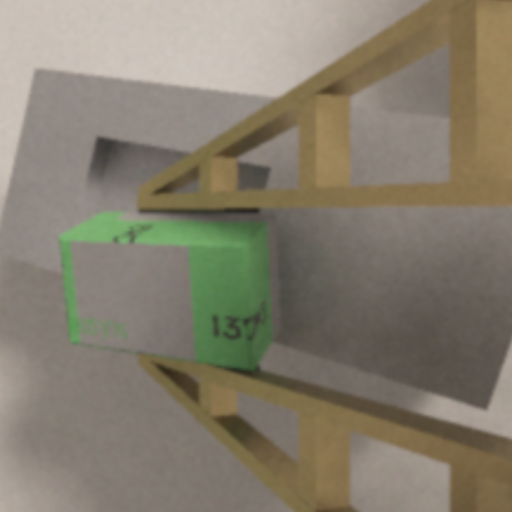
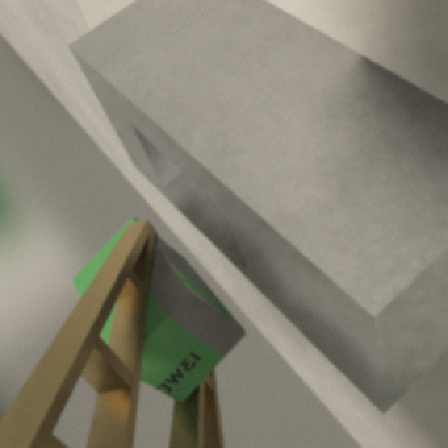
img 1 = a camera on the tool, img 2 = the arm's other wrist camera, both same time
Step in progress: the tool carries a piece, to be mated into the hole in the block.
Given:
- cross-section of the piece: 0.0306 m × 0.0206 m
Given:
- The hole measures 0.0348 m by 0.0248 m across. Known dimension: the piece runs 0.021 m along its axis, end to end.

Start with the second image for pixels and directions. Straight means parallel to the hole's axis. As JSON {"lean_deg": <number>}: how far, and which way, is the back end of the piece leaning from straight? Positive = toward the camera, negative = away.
{"lean_deg": -12}
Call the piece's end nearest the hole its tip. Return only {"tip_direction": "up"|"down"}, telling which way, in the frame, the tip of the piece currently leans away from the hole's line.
{"tip_direction": "up"}
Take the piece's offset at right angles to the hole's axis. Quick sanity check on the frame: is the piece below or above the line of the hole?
Below
